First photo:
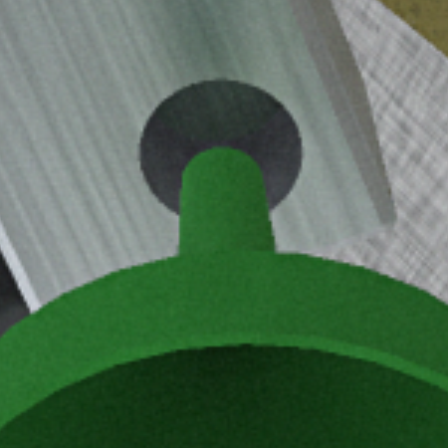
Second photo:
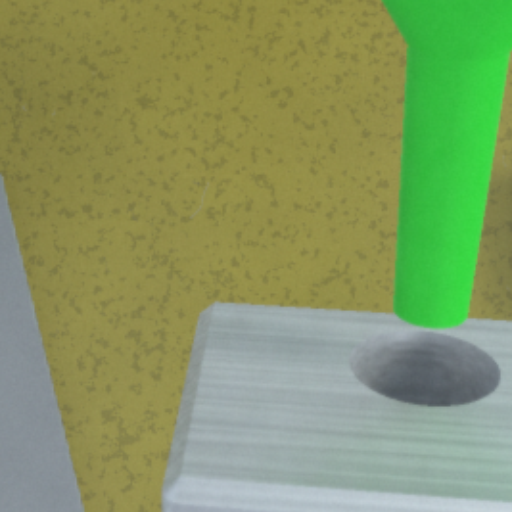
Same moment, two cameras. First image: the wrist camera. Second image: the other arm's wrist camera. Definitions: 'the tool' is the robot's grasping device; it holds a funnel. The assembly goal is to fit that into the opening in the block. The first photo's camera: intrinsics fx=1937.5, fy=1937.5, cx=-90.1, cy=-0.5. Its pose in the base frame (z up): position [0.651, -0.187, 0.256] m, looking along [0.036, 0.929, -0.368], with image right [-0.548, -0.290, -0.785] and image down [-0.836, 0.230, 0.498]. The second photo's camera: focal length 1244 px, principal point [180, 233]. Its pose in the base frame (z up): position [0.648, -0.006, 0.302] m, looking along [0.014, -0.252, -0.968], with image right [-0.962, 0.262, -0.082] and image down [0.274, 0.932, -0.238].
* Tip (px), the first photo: [222, 184]
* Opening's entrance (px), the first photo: [220, 153]
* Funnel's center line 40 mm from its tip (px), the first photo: [238, 424]
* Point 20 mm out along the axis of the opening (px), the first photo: [227, 253]
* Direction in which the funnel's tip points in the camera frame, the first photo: [0.12, -0.36, 0.93]
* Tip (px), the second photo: [430, 311]
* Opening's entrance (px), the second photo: [424, 366]
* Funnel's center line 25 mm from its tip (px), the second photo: [455, 75]
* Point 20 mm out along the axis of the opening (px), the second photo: [443, 188]
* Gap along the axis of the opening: 6.5 mm
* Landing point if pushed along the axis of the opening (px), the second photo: [424, 366]
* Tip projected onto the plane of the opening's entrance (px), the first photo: [220, 153]
